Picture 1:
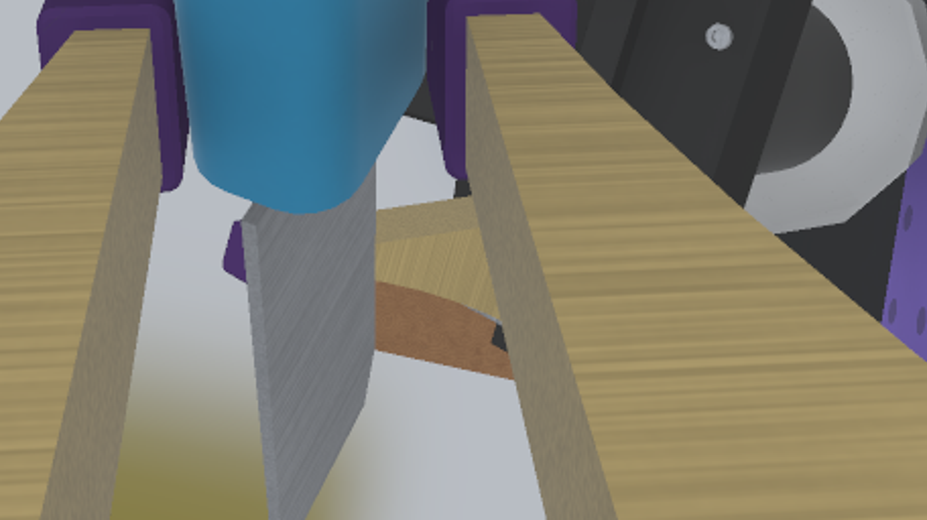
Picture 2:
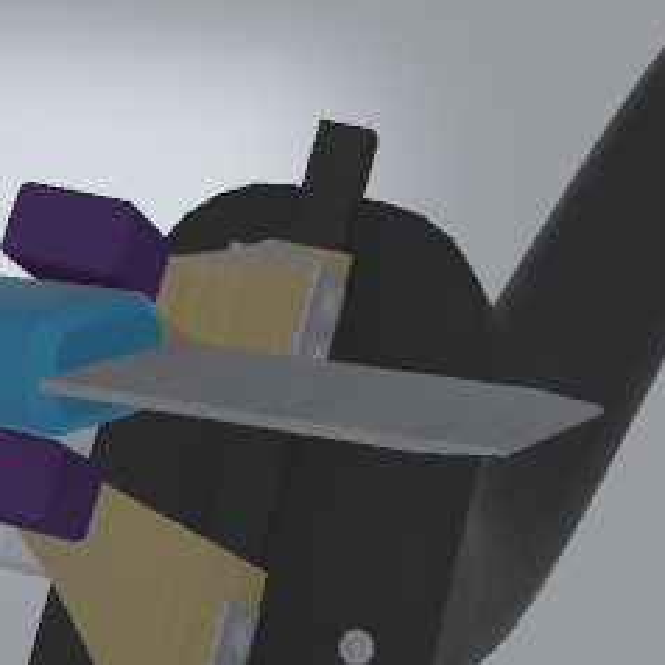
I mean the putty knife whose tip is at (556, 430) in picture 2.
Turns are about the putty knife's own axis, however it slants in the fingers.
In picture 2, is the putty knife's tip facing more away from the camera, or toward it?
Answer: toward
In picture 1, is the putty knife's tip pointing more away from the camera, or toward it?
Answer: away
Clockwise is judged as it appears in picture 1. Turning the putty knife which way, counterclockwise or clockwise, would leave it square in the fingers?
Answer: counterclockwise
